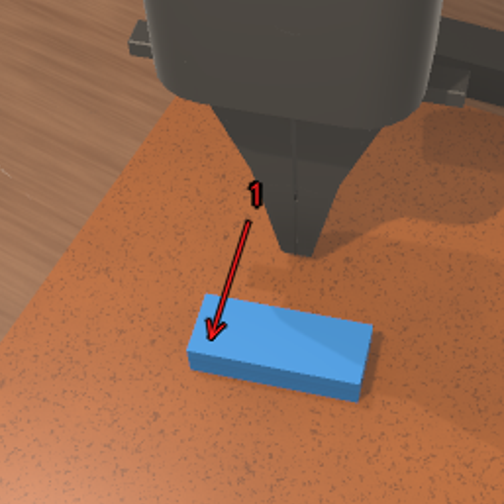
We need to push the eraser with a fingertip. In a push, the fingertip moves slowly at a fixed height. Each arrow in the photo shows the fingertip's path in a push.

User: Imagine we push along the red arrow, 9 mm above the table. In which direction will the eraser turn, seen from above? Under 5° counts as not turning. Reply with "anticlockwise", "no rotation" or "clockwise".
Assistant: anticlockwise
